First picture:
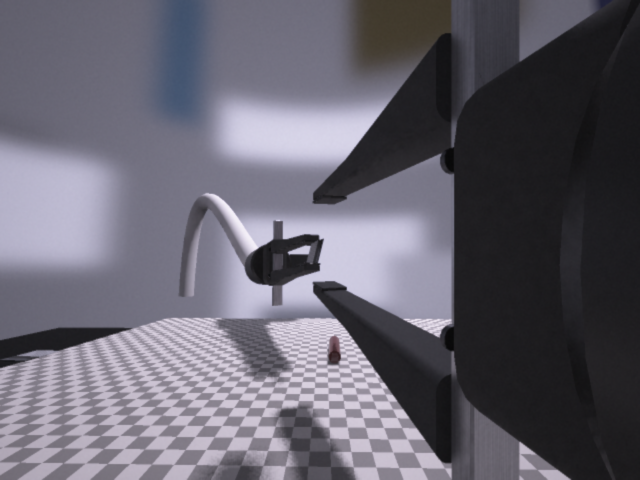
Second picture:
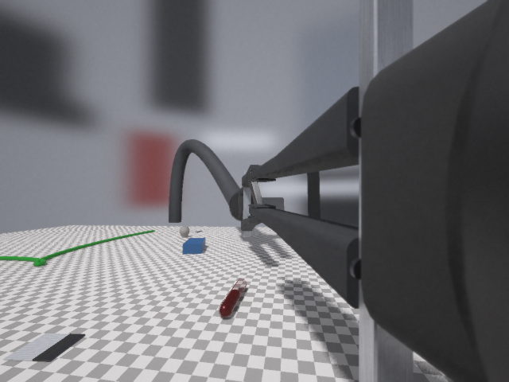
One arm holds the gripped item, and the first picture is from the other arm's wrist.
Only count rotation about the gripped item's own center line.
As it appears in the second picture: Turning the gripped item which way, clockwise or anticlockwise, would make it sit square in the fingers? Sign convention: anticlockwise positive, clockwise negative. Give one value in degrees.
-16
